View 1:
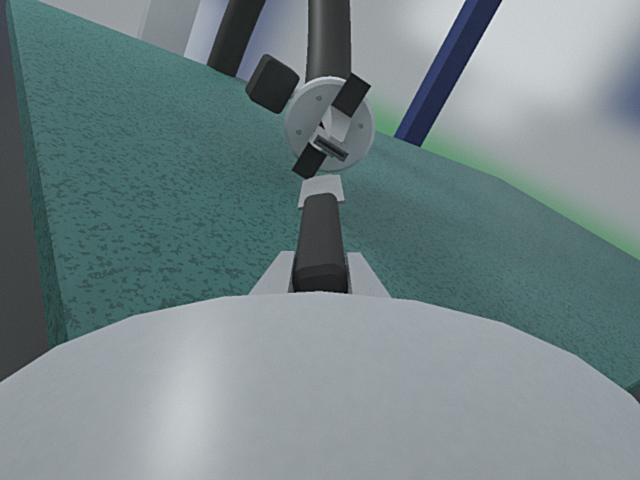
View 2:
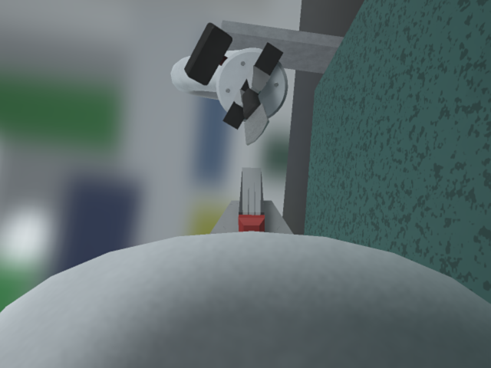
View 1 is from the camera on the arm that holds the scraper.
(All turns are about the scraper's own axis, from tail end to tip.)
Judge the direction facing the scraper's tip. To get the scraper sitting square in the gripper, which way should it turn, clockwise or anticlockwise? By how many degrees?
Anticlockwise, 11°
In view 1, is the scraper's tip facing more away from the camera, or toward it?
Away
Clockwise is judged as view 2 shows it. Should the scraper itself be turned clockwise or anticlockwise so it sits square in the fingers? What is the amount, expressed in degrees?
Anticlockwise, 11°
